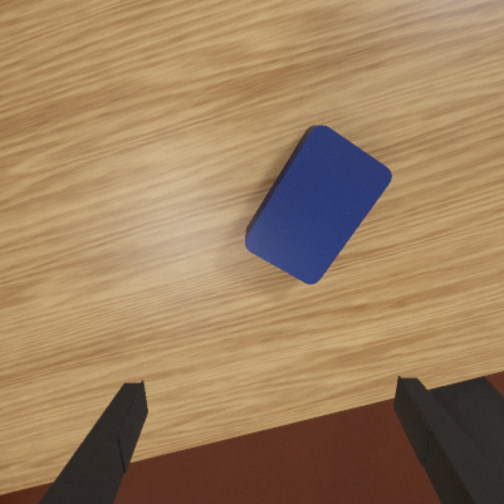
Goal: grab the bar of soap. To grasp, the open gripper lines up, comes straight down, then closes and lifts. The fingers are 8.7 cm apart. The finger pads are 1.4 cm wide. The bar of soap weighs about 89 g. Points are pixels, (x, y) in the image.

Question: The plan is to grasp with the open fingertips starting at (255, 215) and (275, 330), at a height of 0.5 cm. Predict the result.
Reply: A finger hits the bar of soap on the way in.
